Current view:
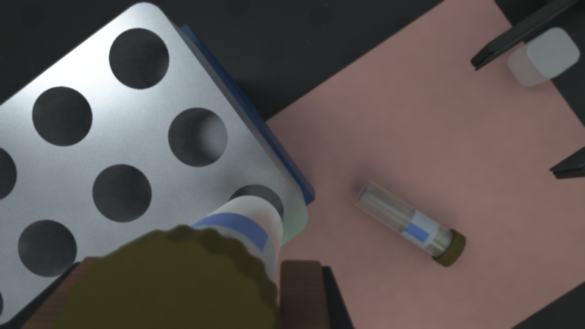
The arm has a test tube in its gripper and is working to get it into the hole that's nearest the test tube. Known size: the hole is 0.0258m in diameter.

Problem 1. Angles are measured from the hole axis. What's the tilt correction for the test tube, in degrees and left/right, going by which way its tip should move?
2° left
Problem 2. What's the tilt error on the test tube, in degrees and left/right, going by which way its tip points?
2° right
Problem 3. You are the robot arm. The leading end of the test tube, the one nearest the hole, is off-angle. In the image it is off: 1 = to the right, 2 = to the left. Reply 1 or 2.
1
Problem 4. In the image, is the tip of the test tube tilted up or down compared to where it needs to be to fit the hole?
down
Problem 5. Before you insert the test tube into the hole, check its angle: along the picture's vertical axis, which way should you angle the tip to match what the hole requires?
Up
